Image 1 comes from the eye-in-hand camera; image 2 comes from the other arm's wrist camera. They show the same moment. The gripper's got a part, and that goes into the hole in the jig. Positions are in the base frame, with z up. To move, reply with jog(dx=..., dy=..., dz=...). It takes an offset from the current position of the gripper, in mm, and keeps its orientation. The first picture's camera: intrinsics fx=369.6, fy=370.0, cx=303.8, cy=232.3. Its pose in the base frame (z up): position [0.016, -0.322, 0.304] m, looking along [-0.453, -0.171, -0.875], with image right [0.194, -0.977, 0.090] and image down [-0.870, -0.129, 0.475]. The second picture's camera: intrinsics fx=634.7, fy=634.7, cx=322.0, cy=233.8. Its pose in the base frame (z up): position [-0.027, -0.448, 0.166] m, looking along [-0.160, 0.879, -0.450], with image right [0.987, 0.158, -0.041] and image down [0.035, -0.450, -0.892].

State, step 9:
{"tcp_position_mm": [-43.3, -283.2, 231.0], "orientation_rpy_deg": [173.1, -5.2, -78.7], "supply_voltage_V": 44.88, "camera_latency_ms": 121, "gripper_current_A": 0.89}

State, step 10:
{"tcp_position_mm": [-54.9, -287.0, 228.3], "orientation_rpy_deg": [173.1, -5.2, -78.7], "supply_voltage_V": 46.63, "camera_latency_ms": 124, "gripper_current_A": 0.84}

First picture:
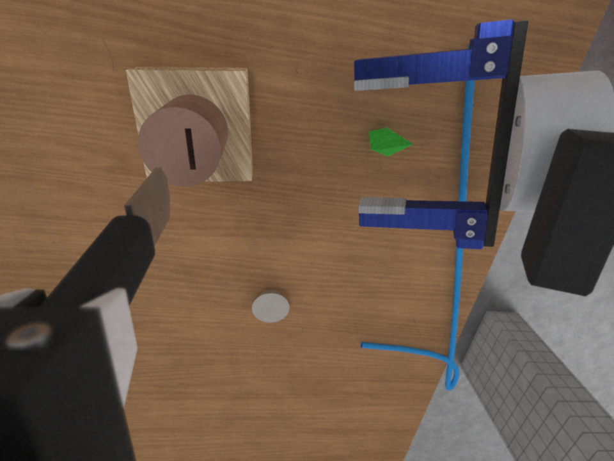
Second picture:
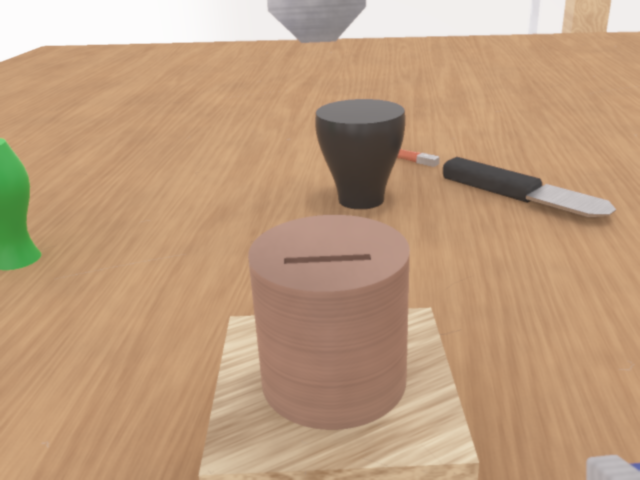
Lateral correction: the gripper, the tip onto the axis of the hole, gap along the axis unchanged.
jog(dx=-0.2, dy=0.3, dz=0.0)

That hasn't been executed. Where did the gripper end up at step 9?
[-43.3, -283.2, 231.0]
